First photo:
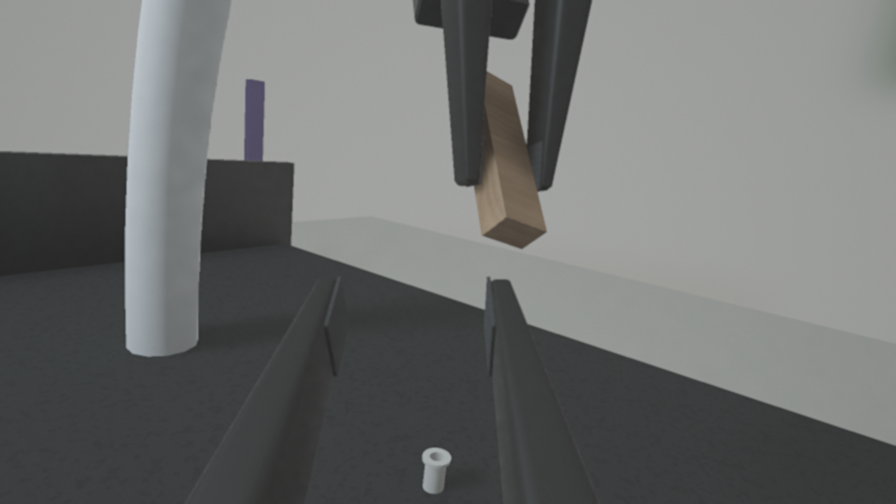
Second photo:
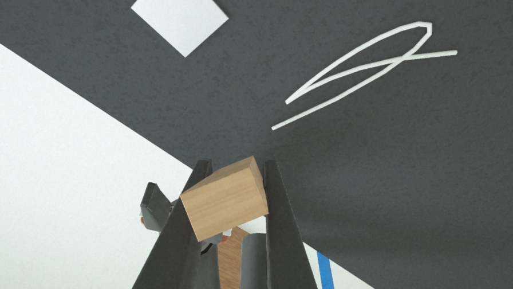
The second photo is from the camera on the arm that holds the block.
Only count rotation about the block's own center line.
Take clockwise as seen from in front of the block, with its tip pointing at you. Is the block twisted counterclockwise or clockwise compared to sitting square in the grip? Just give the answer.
Clockwise
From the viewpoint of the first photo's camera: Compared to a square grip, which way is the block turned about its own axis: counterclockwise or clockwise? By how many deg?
22.1° clockwise
